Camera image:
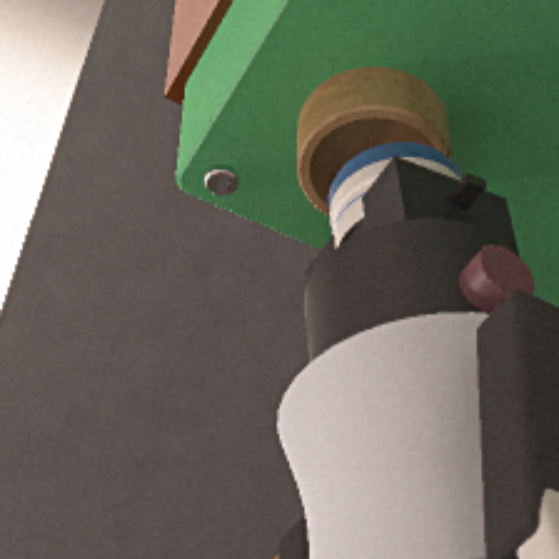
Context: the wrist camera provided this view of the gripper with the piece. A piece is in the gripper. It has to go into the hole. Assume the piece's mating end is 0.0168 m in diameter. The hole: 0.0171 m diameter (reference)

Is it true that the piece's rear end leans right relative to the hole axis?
yes

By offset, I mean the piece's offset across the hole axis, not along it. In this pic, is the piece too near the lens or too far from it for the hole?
Too near

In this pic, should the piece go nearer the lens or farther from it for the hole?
Farther

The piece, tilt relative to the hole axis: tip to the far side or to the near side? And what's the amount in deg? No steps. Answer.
4 degrees to the near side

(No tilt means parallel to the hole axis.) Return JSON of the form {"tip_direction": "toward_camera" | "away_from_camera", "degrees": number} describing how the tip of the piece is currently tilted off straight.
{"tip_direction": "toward_camera", "degrees": 4}
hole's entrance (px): (374, 171)
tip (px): (396, 191)
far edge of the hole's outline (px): (377, 221)
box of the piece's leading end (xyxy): [331, 142, 460, 237]
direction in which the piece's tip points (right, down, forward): [-0.13, -0.84, 0.53]
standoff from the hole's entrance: 10 mm
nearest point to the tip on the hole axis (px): (376, 225)
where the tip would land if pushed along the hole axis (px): (393, 138)
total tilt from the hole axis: 7 degrees
